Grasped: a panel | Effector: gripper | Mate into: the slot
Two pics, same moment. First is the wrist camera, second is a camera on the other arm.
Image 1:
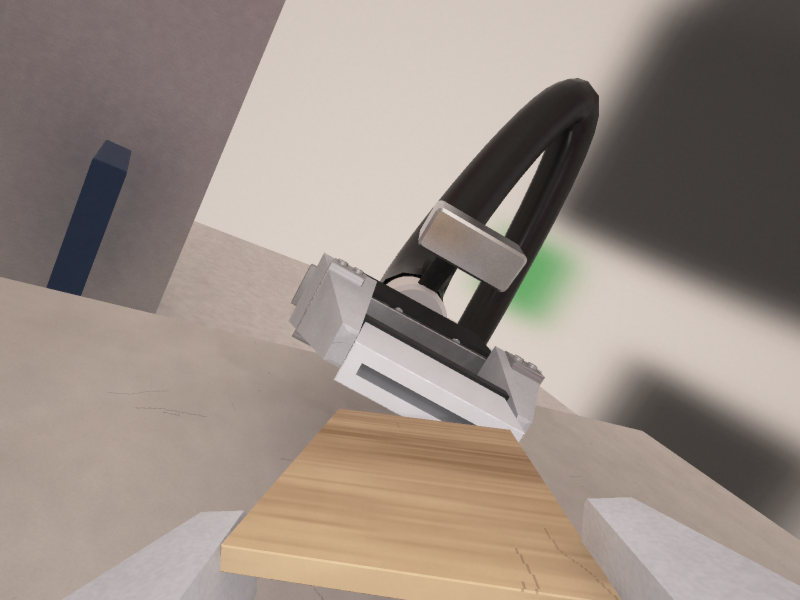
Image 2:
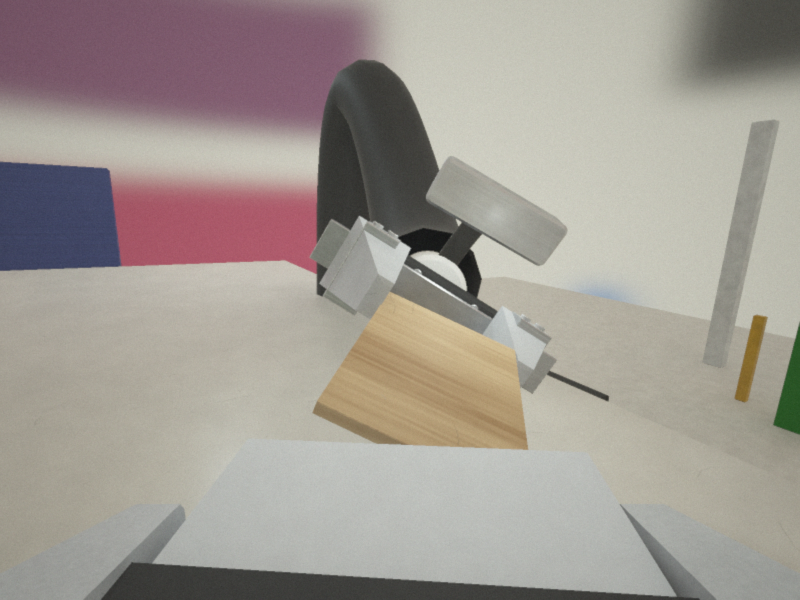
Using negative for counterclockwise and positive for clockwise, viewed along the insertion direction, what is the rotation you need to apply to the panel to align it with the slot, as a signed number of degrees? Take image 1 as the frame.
+24°
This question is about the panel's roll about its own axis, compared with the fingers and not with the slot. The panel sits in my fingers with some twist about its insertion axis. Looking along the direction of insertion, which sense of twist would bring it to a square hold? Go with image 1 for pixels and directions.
Counterclockwise
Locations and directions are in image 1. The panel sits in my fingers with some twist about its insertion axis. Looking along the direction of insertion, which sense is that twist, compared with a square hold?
Clockwise
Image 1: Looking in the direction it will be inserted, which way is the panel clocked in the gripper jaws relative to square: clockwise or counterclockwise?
Clockwise
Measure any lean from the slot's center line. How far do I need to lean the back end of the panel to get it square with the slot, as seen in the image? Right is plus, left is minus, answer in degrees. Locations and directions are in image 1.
2°
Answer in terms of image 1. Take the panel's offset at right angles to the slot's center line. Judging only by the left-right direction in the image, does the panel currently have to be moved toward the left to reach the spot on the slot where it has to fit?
No
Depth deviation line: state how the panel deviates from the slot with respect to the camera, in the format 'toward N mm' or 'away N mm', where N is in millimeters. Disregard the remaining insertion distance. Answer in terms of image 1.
away 1 mm
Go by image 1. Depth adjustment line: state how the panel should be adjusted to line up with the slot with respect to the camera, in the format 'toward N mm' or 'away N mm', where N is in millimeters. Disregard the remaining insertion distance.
toward 1 mm
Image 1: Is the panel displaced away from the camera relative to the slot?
Yes
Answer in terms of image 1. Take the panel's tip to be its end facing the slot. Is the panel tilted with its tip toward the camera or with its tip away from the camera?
It's tilted 10° with its tip away from the camera.
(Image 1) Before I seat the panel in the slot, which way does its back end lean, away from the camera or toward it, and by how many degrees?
Toward the camera, by 10 degrees.
